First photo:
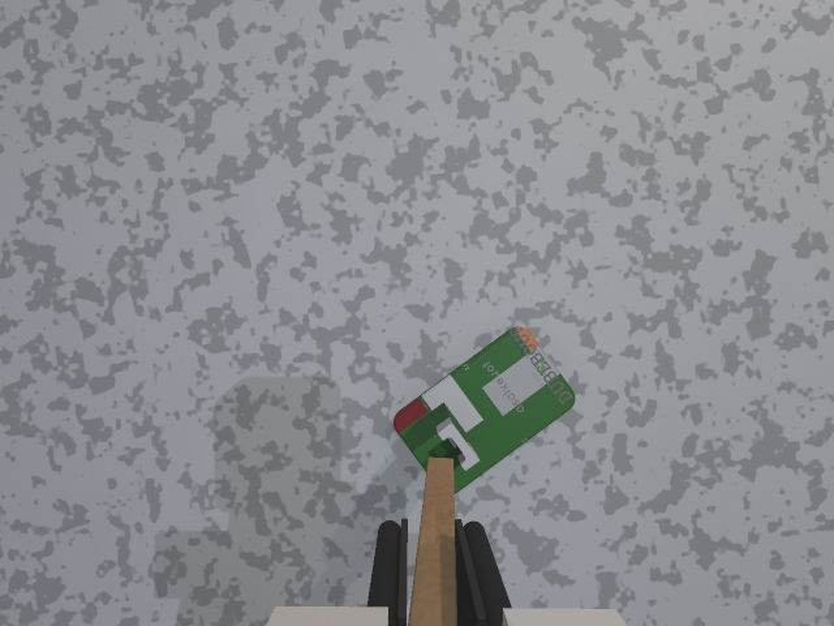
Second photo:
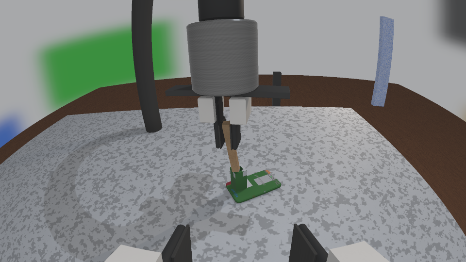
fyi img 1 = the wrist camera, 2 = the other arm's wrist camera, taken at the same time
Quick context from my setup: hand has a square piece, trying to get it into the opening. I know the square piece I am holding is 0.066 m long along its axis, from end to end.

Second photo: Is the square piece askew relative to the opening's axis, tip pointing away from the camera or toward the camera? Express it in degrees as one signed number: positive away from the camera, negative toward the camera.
+4
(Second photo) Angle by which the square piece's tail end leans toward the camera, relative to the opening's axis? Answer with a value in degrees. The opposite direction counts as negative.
+4
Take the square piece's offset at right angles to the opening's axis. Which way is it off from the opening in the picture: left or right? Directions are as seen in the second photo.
Left
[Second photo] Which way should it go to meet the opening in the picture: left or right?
Right
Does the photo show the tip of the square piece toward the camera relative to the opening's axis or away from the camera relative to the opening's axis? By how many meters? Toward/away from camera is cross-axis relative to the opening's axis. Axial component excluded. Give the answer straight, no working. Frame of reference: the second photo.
toward, 0.0033 m
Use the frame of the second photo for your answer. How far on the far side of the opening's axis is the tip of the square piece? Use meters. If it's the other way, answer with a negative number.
-0.0033
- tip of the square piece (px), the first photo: (440, 470)
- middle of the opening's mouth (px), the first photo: (446, 456)
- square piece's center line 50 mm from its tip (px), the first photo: (434, 595)
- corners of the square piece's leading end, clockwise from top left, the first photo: (428, 457), (453, 458), (453, 482), (427, 481)
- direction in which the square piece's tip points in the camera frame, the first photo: [0.10, -0.09, 0.99]
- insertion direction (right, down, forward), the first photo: [0.00, 0.00, 1.00]
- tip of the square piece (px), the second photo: (236, 169)
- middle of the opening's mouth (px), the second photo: (238, 168)
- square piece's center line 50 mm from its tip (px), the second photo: (228, 135)
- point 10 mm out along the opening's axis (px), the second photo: (238, 162)
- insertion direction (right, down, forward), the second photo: [0.04, 0.89, 0.45]
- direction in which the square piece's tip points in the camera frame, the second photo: [0.16, 0.85, 0.51]
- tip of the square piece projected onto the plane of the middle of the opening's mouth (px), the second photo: (236, 170)
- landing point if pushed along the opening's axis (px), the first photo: (440, 468)
